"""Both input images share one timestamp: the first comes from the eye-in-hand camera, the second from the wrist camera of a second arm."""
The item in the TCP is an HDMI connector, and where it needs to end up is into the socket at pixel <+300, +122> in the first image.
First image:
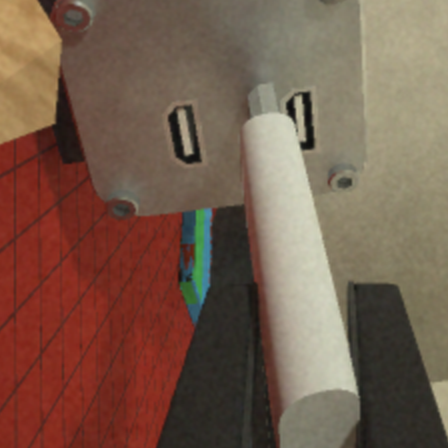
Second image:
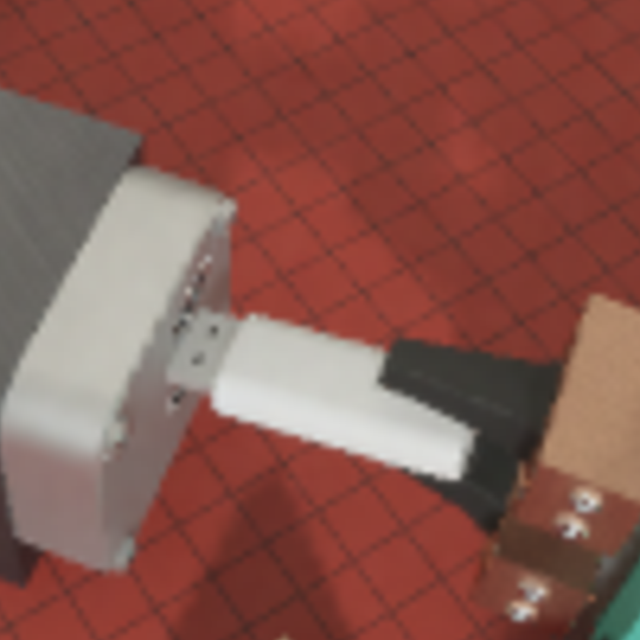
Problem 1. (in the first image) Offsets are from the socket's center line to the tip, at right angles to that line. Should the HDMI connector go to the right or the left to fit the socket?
It should go to the right.

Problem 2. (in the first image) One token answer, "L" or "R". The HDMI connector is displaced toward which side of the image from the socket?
L

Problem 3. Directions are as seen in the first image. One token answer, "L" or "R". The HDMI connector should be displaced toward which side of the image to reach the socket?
R

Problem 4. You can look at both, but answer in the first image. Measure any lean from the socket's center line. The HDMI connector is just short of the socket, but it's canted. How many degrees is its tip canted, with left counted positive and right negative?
+7°

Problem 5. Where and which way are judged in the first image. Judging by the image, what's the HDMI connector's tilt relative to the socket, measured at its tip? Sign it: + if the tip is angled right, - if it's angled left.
-7°

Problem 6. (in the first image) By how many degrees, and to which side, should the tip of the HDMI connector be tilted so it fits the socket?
7° to the right

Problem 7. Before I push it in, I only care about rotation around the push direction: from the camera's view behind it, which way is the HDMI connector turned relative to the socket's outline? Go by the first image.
Clockwise

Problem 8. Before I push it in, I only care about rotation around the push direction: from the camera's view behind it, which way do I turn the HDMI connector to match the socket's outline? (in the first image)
Counterclockwise

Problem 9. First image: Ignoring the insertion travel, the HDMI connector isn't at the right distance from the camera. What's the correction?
Move it farther from the camera.

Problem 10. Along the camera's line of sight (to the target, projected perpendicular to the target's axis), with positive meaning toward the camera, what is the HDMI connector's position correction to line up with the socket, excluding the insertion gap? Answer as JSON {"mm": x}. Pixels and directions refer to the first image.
{"mm": -3.2}
